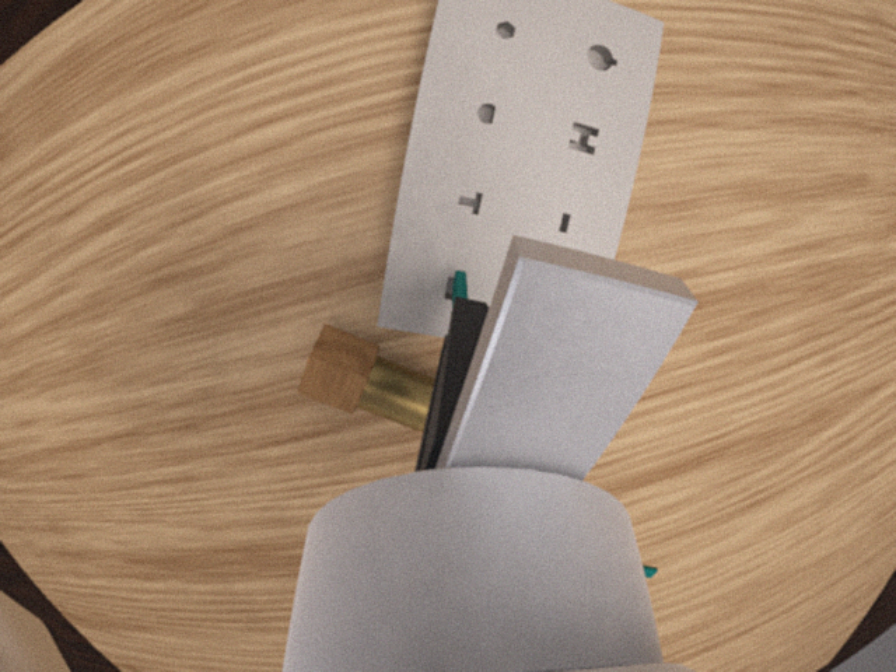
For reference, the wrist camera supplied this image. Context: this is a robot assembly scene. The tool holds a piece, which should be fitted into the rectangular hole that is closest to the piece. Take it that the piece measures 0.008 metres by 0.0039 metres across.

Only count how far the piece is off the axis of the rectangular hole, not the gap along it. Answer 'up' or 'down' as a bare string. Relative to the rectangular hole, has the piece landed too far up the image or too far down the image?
up
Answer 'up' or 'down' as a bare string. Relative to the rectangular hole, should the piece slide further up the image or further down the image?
down
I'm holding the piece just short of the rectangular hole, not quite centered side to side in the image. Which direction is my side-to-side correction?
Leftward.
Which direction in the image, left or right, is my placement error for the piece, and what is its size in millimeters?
Right, 2.4 mm
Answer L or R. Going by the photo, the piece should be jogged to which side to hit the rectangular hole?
L
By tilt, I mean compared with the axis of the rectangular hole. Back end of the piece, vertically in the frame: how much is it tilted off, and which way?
16°, down
